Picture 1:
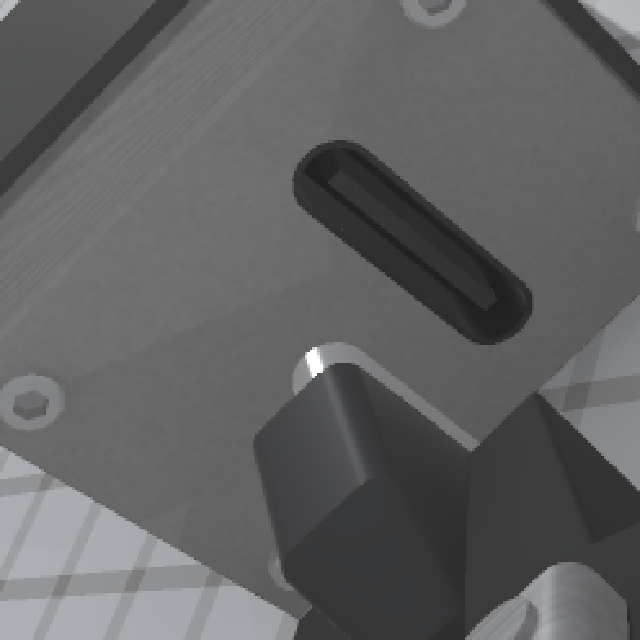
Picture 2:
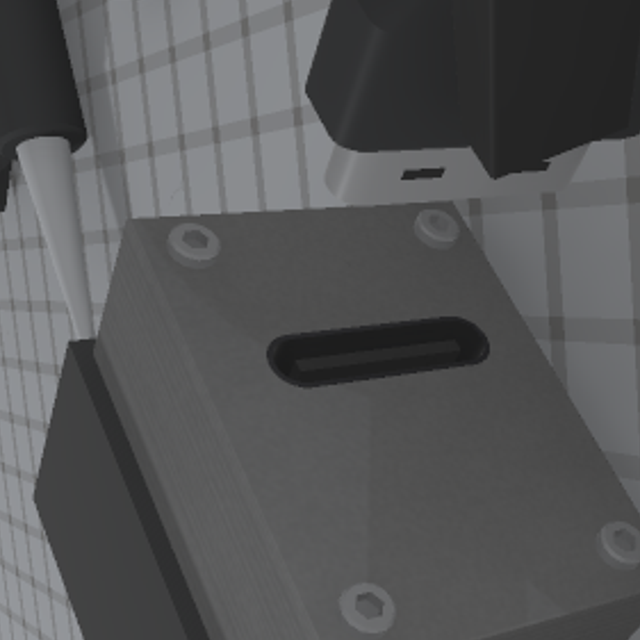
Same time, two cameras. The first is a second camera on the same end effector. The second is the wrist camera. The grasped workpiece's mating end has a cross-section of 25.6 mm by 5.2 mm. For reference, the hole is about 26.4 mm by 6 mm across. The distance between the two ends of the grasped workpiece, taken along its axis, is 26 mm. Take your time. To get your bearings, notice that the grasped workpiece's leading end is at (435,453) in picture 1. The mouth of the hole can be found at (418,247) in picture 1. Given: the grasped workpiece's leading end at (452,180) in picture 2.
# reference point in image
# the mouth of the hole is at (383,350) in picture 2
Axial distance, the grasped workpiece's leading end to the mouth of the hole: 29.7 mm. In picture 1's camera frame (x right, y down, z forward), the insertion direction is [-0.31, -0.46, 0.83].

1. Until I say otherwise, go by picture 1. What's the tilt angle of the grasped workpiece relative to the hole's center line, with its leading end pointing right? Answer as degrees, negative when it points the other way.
1

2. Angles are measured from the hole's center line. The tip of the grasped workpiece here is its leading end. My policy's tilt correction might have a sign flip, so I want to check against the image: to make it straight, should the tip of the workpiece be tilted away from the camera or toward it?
The tip should be tilted toward the camera.

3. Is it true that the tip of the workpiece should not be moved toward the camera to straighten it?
No

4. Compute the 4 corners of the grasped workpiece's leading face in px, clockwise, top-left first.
(277,383), (334,328), (575,516), (523,564)

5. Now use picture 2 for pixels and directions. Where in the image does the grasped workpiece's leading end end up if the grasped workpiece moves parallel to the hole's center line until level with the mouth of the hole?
(354,384)

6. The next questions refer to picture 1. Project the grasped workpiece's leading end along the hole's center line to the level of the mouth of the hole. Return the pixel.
(342,245)

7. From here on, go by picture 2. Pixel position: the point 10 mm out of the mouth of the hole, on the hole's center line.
(413,289)

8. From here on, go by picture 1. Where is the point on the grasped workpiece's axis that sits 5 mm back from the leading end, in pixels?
(453,497)

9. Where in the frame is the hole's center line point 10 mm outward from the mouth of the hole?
(449,307)

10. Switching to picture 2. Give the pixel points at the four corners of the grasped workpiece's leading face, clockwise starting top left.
(316,167), (551,153), (575,192), (339,210)

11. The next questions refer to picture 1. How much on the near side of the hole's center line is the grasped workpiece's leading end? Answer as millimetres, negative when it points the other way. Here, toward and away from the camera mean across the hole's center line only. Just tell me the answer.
3.5

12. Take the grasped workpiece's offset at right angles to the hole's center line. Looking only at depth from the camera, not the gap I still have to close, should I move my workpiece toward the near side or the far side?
Toward the far side.

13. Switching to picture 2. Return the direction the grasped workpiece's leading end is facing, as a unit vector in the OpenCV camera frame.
[-0.36, 0.59, 0.72]
